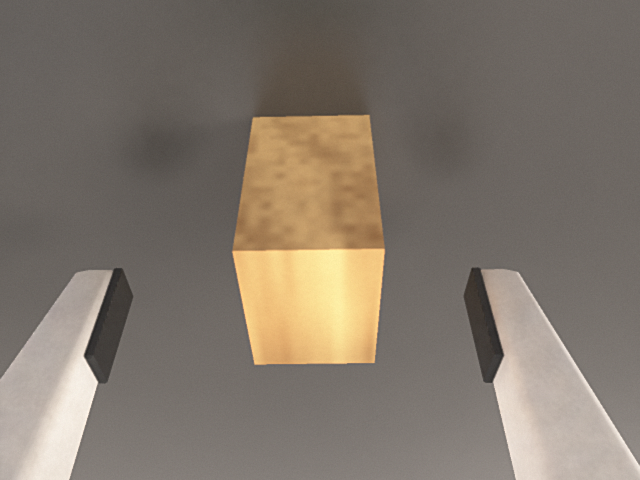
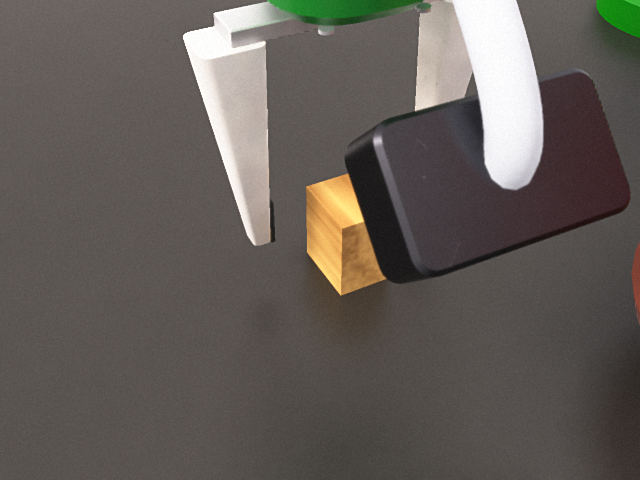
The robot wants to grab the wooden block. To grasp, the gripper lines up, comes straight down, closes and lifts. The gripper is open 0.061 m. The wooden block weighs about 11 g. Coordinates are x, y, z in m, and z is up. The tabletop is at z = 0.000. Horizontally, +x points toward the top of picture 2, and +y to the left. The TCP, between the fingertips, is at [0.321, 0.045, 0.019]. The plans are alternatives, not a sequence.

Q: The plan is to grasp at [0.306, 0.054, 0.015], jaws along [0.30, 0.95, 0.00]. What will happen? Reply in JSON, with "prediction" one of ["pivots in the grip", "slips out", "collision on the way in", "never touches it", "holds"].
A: {"prediction": "slips out"}

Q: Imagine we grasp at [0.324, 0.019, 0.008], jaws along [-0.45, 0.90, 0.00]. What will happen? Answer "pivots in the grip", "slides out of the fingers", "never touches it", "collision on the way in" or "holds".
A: collision on the way in

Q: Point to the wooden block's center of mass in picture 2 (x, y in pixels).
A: [347, 233]

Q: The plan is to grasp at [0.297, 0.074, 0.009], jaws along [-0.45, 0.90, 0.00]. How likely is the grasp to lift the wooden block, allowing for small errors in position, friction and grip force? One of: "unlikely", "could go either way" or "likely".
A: unlikely

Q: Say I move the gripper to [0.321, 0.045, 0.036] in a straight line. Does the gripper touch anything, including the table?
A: No

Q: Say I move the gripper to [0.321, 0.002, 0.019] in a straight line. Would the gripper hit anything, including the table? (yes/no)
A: yes
